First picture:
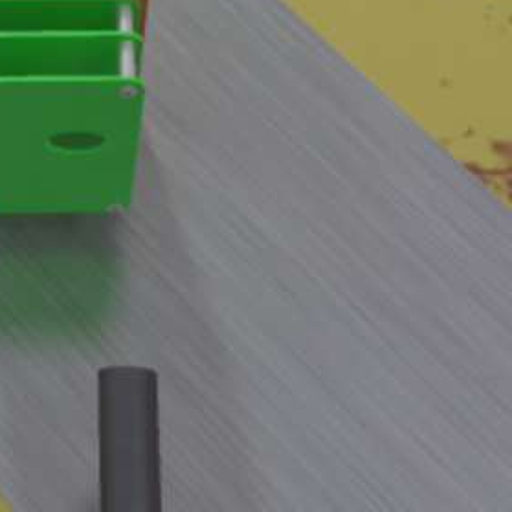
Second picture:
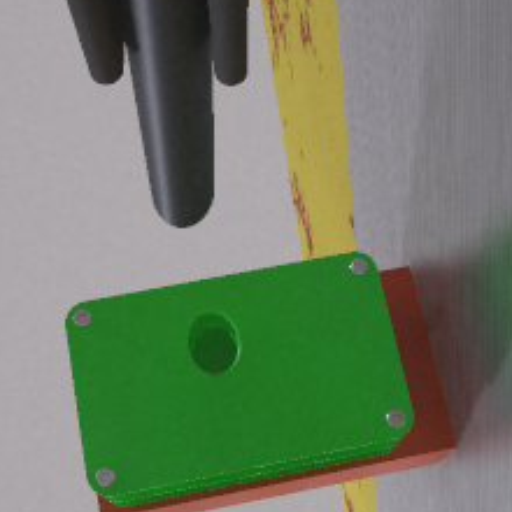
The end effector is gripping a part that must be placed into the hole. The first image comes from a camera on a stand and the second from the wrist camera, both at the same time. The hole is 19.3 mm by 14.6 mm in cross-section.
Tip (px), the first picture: (127, 373)
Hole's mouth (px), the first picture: (77, 143)
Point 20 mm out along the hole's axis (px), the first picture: (78, 197)
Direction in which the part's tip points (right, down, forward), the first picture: [0.03, -0.89, 0.46]
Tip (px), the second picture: (183, 188)
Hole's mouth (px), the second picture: (212, 342)
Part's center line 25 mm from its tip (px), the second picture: (178, 135)
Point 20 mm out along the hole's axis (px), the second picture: (209, 323)
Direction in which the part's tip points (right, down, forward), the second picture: [-0.06, 0.30, 0.95]
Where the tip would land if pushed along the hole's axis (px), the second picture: (203, 301)
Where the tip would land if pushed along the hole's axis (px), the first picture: (117, 142)
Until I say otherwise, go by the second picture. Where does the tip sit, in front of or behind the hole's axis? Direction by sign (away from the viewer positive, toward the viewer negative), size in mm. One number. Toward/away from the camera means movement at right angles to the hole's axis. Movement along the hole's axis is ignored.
13.2
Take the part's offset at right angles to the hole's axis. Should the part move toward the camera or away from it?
toward
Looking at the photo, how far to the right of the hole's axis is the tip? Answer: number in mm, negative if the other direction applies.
-0.4
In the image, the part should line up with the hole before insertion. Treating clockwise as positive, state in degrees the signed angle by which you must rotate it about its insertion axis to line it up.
-11°
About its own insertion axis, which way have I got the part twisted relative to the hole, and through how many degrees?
Clockwise, through 11 degrees.
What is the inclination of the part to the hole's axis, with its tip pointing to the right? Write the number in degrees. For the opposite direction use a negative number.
-2
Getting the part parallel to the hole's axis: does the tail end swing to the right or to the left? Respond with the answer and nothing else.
Left
